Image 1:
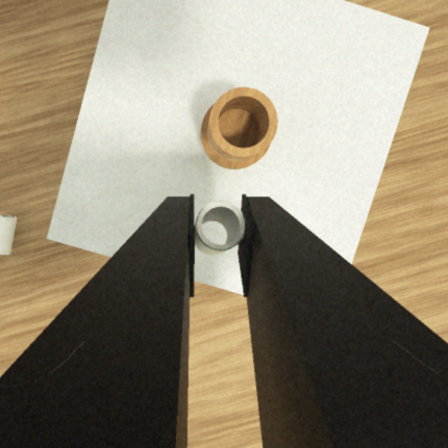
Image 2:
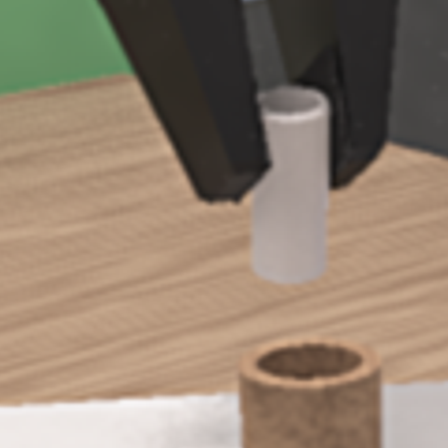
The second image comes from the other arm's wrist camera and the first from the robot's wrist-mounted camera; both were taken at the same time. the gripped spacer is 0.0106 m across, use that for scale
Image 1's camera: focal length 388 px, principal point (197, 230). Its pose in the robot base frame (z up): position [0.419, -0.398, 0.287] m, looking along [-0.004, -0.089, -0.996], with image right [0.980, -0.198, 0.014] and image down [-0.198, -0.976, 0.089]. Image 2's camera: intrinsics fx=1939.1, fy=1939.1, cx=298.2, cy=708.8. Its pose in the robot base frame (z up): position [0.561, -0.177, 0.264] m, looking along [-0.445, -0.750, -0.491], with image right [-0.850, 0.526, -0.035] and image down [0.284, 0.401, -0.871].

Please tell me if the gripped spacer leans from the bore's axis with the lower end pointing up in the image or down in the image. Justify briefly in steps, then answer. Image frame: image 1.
Lower end at (212, 235)
20 mm back along its center line: (219, 227)
If it were straight, that would be at (216, 245)
The difference has a component of 17.3 px up in the image
At about 4.56 px/mm, that's 17.3 / 4.56 = 3.8 mm
Its top leans asin(3.8 / 20) = 11° that way, so its lower end points down in the image
Final answer: down
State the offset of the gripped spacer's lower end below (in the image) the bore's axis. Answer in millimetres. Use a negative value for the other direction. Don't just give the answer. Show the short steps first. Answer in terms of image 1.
Lower end at (212, 235), bore at (243, 122)
Gap along the axis ≈ 3.2 mm
Pushed straight in, it lands at (211, 234)
Its miss has a component of 112.5 px down in the image
Scale that way ≈ 3.67 px/mm
Offset = 112.5 / 3.67 = 30.7 mm
Final answer: 30.7
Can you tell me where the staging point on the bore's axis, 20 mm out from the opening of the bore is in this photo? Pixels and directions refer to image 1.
(255, 104)
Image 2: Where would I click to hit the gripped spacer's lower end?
(289, 266)
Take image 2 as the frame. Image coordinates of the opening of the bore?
(309, 361)
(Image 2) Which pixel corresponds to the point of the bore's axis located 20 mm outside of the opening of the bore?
(304, 206)
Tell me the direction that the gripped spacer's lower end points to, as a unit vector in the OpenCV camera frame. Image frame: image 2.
[-0.01, 0.76, 0.64]
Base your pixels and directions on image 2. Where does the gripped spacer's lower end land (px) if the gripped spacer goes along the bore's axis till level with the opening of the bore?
(290, 287)
